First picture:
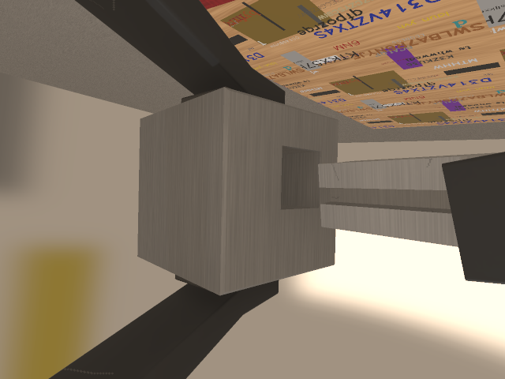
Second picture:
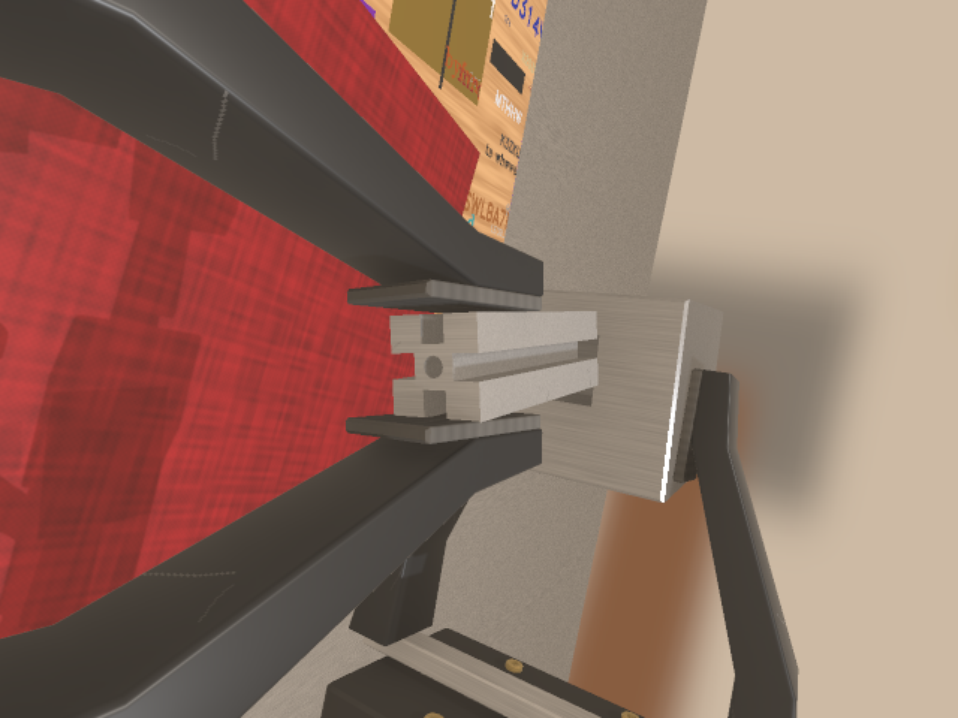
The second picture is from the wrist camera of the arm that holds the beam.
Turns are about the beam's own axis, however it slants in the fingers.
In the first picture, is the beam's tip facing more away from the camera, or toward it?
Away
